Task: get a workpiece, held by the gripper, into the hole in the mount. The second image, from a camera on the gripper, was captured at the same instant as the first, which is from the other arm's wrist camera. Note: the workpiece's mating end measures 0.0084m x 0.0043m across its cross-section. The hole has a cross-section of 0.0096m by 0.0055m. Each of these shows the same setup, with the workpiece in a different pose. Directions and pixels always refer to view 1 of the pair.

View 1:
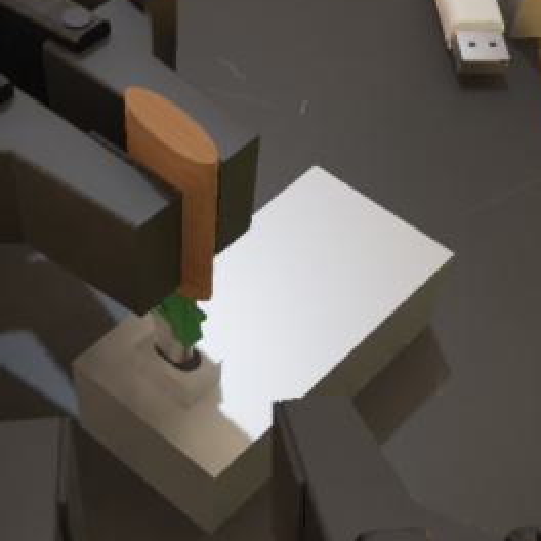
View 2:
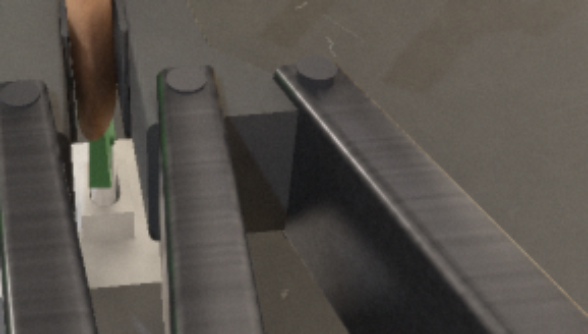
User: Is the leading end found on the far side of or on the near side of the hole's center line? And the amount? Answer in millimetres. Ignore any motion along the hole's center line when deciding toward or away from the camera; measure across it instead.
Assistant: far side, 0.9 mm

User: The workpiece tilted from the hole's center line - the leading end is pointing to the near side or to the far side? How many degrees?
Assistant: near side, 2°

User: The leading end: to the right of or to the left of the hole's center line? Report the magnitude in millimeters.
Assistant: left, 1.0 mm

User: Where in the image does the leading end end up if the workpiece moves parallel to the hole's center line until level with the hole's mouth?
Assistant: x=172, y=348

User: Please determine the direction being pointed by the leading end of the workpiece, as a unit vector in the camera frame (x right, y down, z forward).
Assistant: [0.00, 0.53, 0.85]

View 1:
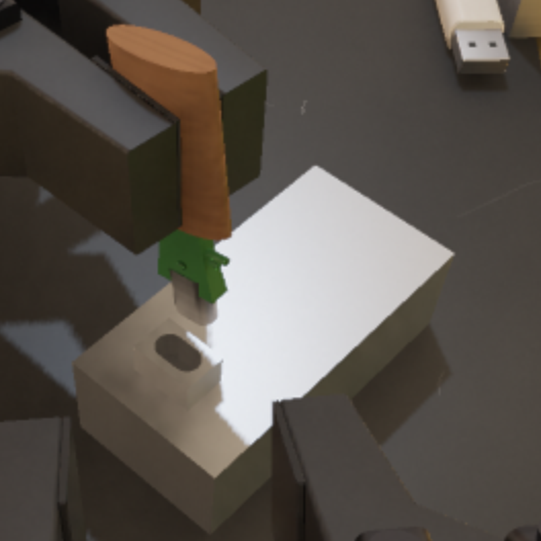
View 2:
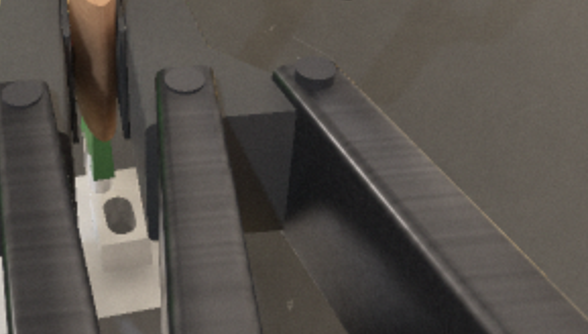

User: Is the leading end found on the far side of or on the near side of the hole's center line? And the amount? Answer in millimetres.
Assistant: far side, 1.6 mm

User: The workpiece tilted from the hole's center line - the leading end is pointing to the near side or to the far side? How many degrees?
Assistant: near side, 7°

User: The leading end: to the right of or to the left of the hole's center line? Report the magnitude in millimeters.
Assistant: right, 3.1 mm

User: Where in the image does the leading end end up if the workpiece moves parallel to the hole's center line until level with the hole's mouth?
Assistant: x=195, y=345

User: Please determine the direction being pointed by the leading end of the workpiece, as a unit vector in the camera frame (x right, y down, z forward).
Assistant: [0.12, 0.61, 0.79]

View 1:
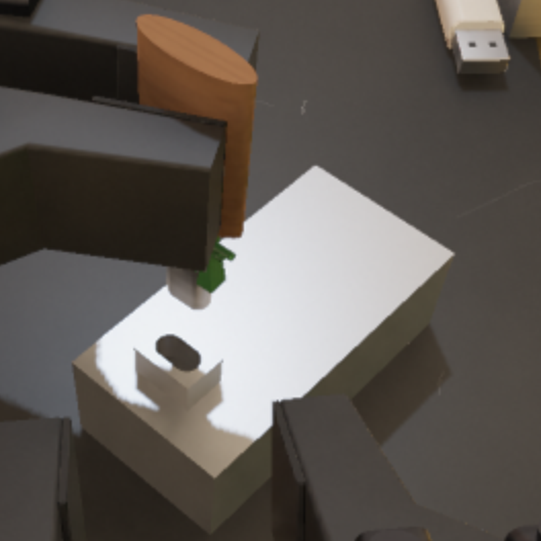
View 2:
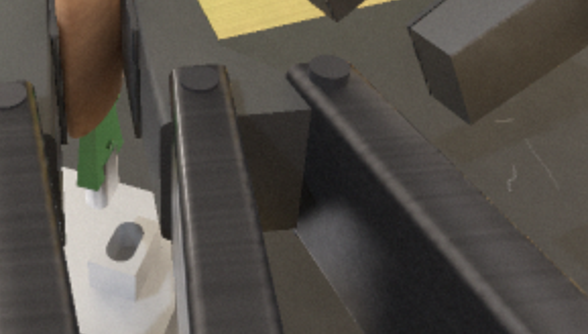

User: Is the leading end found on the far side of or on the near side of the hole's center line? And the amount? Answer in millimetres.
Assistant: far side, 3.2 mm

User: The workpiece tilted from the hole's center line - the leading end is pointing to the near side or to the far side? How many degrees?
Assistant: 0°

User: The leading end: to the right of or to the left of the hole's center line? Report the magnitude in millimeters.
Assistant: right, 1.7 mm

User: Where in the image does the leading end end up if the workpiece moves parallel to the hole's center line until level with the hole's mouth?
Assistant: x=187, y=338

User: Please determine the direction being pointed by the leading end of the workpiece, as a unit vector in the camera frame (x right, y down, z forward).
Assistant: [-0.01, 0.51, 0.86]

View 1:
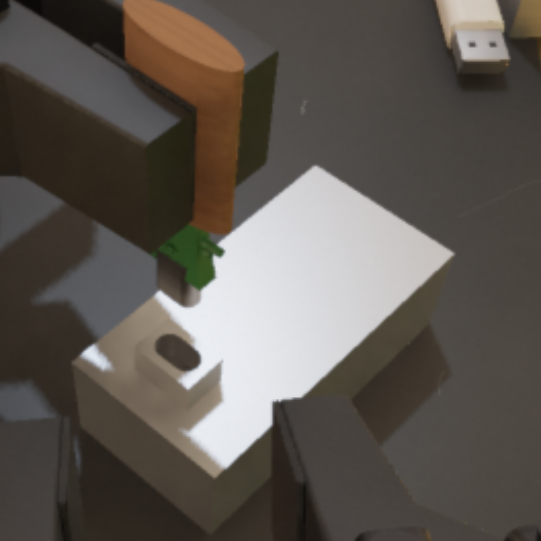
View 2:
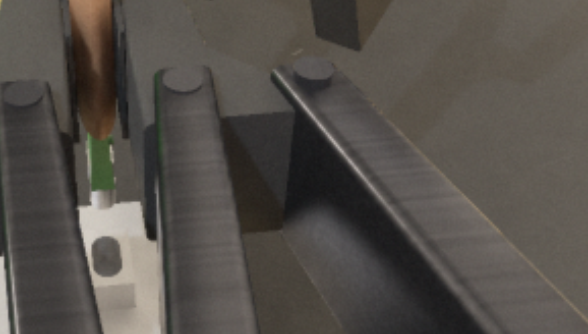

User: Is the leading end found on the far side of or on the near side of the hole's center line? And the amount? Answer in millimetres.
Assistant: 0.0 mm

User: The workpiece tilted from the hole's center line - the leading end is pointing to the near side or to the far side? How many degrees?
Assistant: 0°

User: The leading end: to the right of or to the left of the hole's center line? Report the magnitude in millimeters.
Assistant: 0.0 mm

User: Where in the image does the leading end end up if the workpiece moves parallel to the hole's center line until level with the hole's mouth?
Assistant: x=178, y=352

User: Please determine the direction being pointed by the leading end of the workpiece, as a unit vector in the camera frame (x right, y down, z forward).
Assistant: [-0.01, 0.51, 0.86]

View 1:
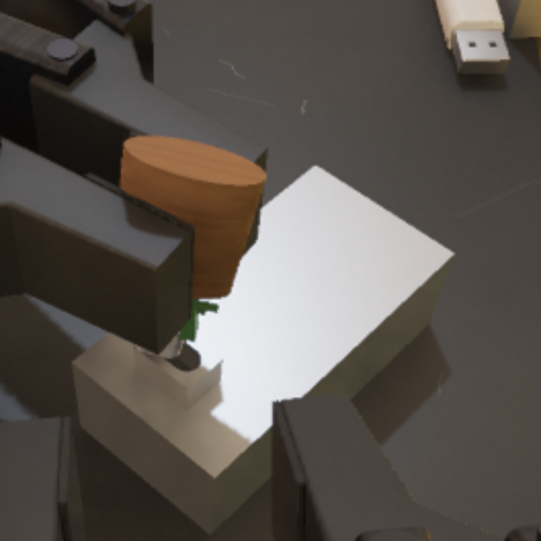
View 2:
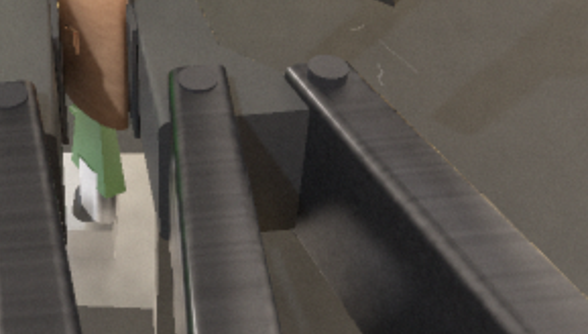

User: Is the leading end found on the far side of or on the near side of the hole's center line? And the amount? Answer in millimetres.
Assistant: far side, 0.6 mm

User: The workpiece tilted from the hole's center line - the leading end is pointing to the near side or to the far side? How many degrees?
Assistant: far side, 6°

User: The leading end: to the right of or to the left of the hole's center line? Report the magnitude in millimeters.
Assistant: left, 3.6 mm

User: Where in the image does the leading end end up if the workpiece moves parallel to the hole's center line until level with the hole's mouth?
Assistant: x=157, y=349

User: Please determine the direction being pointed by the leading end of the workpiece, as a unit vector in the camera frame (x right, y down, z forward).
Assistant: [-0.12, 0.41, 0.91]

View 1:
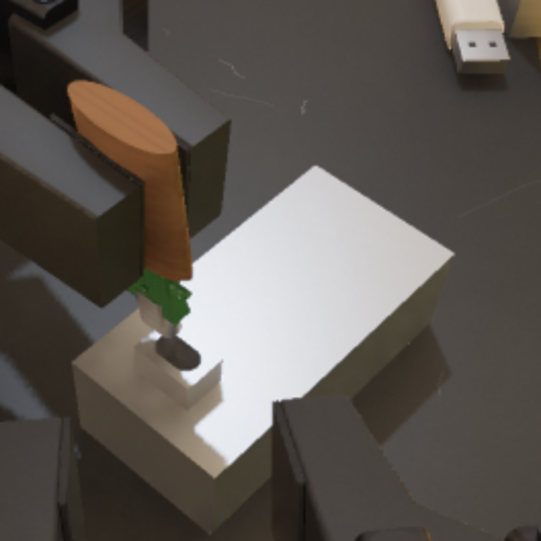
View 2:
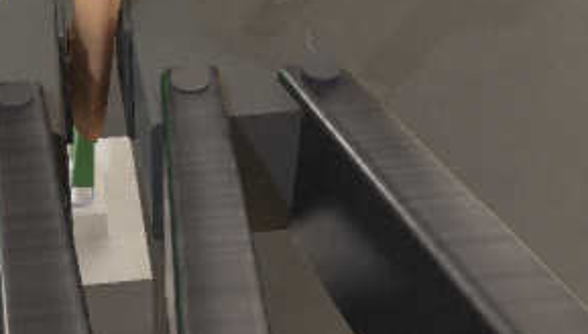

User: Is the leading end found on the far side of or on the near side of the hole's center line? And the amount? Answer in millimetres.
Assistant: far side, 3.0 mm

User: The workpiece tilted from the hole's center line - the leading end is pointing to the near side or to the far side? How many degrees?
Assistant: far side, 4°

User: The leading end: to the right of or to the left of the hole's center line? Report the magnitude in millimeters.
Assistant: left, 3.0 mm

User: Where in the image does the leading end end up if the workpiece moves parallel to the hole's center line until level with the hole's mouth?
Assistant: x=161, y=338

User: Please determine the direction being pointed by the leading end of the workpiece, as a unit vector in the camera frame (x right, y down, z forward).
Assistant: [0.09, 0.44, 0.89]
